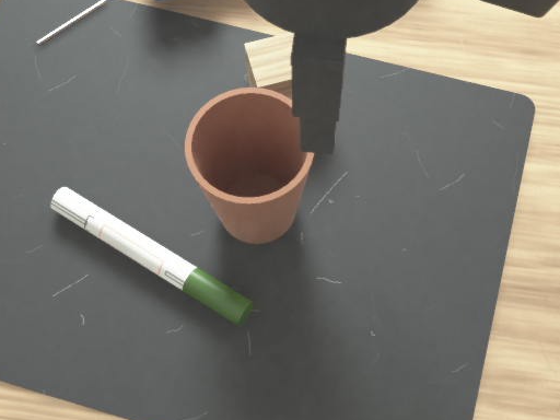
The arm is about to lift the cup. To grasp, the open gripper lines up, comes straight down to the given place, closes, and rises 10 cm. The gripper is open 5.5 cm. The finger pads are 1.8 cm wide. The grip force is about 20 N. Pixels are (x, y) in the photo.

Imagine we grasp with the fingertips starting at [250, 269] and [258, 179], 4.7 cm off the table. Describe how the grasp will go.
It's held firmly, and lifts cleanly.
